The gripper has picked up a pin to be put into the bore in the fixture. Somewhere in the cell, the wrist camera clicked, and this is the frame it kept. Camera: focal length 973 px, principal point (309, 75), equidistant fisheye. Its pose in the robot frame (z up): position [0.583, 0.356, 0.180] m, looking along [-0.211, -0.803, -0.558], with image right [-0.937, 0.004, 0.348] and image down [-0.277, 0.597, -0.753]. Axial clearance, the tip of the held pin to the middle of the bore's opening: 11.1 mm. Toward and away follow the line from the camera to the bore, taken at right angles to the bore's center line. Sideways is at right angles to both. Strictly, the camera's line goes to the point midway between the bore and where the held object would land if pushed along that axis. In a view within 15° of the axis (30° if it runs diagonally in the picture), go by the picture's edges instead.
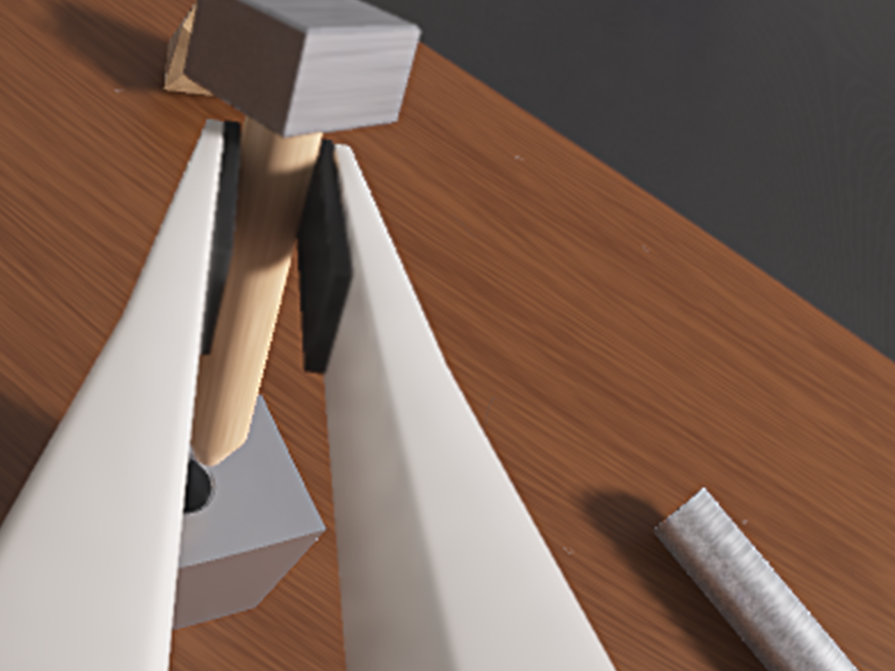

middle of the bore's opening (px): (180, 481)
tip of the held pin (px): (207, 458)
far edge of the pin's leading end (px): (212, 452)
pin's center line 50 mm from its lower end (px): (272, 172)
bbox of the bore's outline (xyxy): [148, 453, 212, 510]
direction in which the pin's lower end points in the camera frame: [-0.22, 0.93, 0.29]
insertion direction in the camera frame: [-0.35, 0.75, 0.56]
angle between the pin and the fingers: 90°
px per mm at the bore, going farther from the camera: 5.0
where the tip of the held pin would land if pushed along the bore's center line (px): (189, 489)
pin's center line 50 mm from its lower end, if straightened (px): (323, 257)
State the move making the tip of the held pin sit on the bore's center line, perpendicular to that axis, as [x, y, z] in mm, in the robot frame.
[1.5, -1.2, 0.0]
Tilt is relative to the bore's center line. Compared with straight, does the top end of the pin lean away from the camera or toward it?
away
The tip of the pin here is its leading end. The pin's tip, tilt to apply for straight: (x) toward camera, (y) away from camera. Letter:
y
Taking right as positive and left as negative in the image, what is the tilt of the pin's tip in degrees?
13°
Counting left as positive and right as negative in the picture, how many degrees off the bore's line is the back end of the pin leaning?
13°
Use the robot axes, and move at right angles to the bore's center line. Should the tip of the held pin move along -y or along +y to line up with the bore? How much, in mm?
-y, 1.2 mm
